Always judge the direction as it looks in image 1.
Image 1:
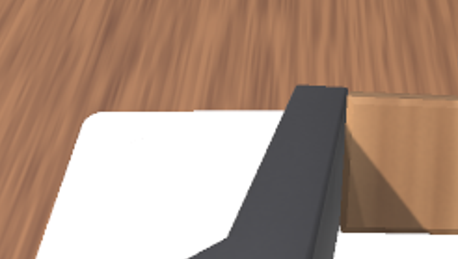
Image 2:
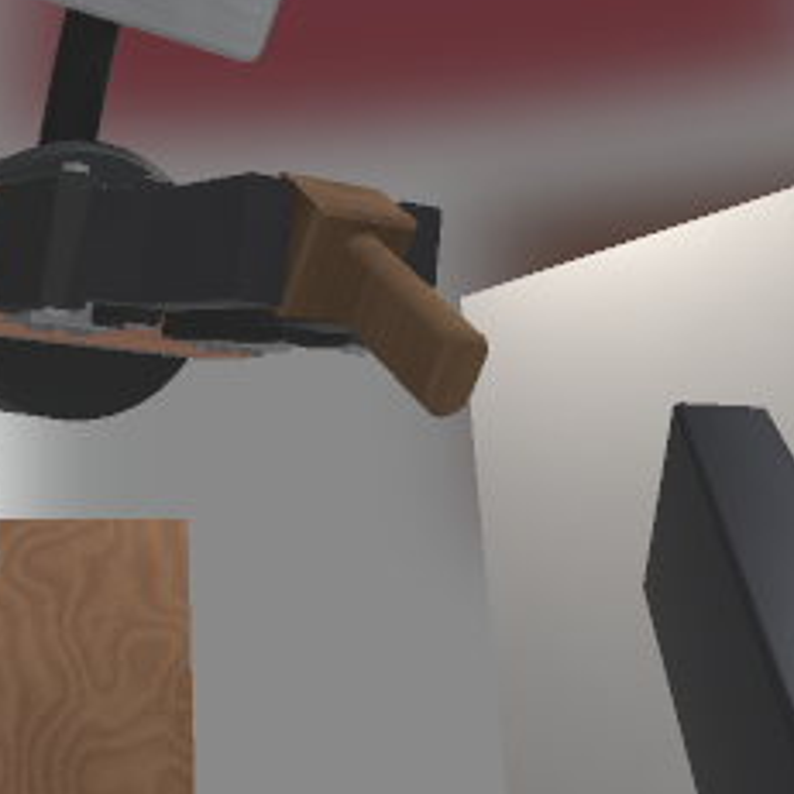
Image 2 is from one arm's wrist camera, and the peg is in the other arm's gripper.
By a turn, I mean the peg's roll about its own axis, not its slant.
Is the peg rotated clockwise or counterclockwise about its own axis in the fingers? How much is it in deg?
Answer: Counterclockwise, 0.6 deg

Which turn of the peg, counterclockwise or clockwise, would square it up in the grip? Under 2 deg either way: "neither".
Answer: neither
